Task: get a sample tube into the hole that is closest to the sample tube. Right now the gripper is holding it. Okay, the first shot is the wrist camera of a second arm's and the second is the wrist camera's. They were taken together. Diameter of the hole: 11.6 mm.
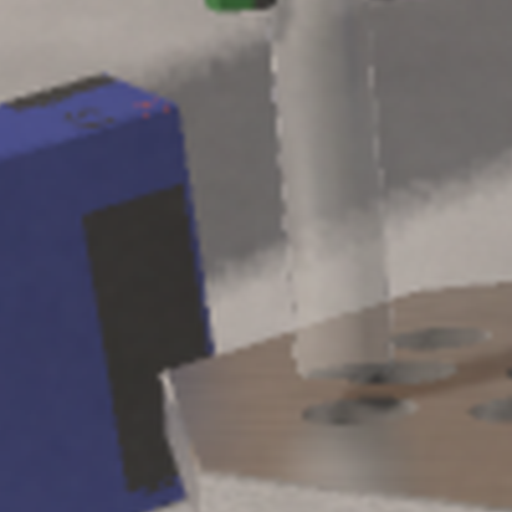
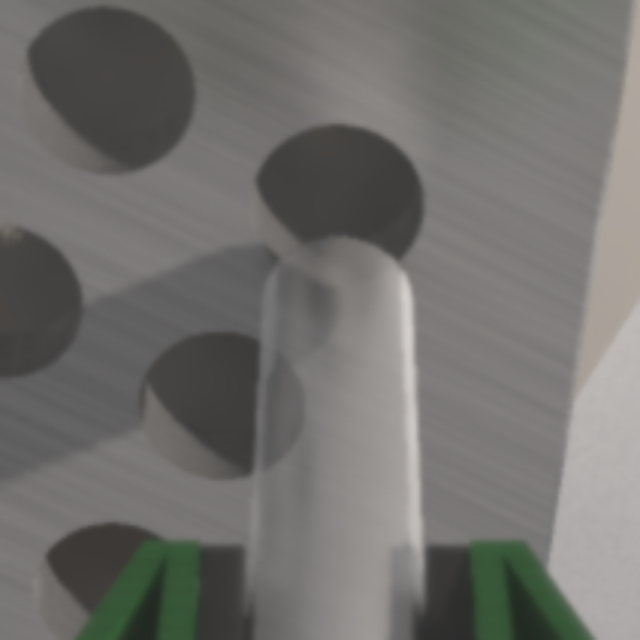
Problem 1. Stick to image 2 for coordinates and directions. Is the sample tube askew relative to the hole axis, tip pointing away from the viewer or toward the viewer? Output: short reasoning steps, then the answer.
If it were straight, the sample tube would be seen about 25° from end-on
It's seen about 28° from end-on
Its tail end leans 28 - 25 = 3° away from the viewer, so its tip points toward the viewer
Final answer: Toward
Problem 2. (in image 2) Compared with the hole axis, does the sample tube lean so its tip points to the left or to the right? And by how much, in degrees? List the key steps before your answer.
Tip at (337, 296)
30 mm back along its center line: (335, 544)
If it were straight, that would be at (338, 519)
The difference has a component of 2.8 px to the left
At about 17.29 px/mm, that's 2.8 / 17.29 = 0.2 mm
Its tail end leans asin(0.2 / 30) = 0° that way
Final answer: 0 degrees
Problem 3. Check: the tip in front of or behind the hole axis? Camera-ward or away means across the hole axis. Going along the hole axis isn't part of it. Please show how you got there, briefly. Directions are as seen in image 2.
Image 2: tip at (337, 296), hole at (337, 205)
Image 1: tip at (345, 371), hole at (359, 410)
Let g be the gap along the axis, d the offset away from image 2's camera, and s the offset to the right in image 2
s ≈ -0.1 mm
In image 2 it looks 6.0 mm out along the axis: 0.4 g + 0.92 d = 6.0
In image 1 it looks 4.0 mm out along the axis: 0.98 g + 0.22 d - 0.05 s = 4.0
Solving: g = 2.9 mm, d = 5.3 mm
Final answer: Behind
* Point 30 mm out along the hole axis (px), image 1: (338, 109)
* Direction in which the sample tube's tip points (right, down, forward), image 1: [0.09, 0.98, 0.20]
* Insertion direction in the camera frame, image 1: [0.08, 0.97, 0.25]
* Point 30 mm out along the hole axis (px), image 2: (338, 415)
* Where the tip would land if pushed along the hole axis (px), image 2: (337, 278)
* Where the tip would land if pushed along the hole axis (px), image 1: (347, 400)
